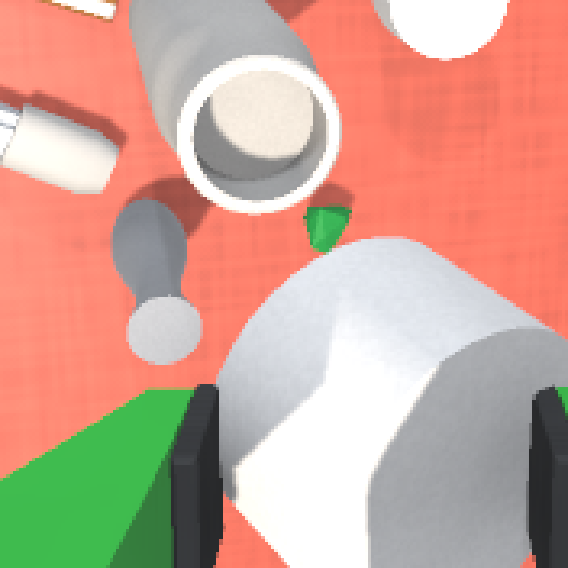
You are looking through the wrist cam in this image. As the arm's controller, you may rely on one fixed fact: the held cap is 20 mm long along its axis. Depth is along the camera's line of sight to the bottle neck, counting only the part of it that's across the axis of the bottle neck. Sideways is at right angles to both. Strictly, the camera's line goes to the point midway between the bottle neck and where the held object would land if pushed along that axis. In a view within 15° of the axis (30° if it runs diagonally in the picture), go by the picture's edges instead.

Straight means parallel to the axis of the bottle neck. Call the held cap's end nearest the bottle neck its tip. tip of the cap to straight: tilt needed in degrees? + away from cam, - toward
+17°
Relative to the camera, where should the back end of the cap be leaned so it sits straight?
Toward the camera
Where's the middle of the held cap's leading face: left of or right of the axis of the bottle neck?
Left
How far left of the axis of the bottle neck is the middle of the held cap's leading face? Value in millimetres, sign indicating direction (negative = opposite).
5.2
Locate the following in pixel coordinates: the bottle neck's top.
(261, 136)
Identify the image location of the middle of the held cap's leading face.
(342, 379)
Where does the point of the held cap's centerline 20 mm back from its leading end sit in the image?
(468, 487)
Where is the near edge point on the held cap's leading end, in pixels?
(299, 267)
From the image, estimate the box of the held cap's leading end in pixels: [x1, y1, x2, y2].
[204, 235, 461, 517]
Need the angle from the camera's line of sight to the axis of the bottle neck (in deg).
18°
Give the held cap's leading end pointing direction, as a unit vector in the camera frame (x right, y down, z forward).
[-0.61, -0.33, 0.72]
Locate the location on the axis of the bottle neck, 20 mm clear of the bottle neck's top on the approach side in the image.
(281, 170)
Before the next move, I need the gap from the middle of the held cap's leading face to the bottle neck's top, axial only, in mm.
89.4 mm
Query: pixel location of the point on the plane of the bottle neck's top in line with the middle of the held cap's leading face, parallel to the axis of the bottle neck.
(229, 140)
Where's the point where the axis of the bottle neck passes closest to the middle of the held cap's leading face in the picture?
(394, 369)
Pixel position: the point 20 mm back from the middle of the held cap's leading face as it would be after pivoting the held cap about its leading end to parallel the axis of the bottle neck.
(392, 484)
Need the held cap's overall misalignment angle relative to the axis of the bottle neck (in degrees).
24°
